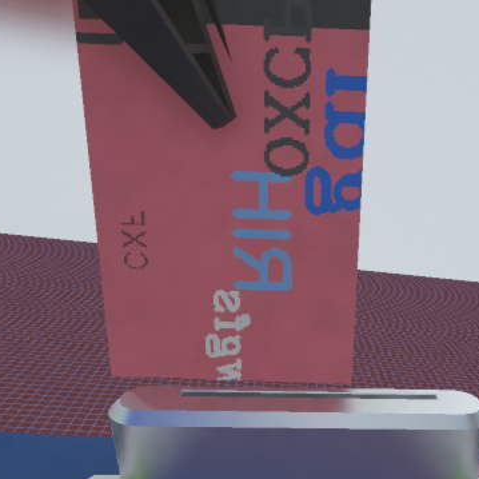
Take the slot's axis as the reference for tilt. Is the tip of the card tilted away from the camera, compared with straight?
No
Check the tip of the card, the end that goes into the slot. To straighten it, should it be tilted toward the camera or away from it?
Away from it
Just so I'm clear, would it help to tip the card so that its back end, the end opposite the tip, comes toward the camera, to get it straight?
Yes
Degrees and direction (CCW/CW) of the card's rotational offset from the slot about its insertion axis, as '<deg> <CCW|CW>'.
2.5 CW
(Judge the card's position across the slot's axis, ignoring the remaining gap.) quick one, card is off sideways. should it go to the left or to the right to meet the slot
to the right
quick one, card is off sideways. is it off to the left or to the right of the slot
to the left
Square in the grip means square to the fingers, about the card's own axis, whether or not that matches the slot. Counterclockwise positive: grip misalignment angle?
+31.0°
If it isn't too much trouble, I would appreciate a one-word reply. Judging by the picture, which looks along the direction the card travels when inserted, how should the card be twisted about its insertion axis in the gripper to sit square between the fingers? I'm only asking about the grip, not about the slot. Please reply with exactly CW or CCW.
CW
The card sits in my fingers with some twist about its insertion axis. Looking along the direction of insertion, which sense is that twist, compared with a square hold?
Counterclockwise
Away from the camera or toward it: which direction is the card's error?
Away from the camera.
